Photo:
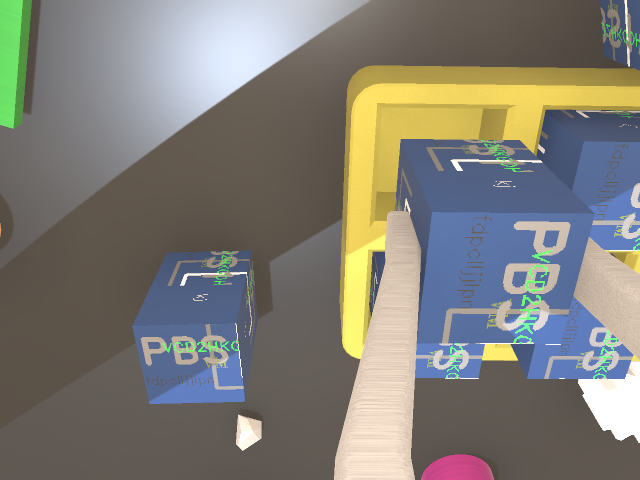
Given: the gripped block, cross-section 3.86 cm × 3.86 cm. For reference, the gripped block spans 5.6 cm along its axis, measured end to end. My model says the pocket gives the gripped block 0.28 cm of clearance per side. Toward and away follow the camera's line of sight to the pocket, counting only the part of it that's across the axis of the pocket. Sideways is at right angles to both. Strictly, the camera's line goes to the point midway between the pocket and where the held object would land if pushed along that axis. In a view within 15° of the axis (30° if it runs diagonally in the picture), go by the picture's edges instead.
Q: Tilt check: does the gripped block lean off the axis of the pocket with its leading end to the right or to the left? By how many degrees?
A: 0 deg
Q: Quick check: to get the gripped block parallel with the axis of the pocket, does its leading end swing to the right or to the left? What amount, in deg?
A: 0 deg
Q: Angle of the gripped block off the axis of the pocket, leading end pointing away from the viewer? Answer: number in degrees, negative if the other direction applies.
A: 0
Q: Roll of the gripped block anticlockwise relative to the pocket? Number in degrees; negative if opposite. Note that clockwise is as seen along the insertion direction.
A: 0
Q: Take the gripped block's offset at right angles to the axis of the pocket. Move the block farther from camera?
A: No
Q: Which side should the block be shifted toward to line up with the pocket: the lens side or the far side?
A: the lens side
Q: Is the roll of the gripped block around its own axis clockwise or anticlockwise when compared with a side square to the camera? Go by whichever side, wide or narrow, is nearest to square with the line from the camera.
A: Clockwise
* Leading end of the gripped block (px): (452, 194)
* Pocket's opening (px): (439, 169)
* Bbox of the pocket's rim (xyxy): [375, 108, 509, 224]
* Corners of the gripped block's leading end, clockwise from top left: (400, 138), (519, 140), (500, 245), (391, 244)
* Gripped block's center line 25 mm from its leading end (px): (470, 227)
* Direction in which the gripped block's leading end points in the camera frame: [-0.01, -0.47, 0.88]
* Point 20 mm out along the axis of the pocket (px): (450, 191)
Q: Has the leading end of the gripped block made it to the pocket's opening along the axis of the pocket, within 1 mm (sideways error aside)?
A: No
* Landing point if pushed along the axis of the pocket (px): (442, 174)
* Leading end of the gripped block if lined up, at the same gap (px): (449, 189)
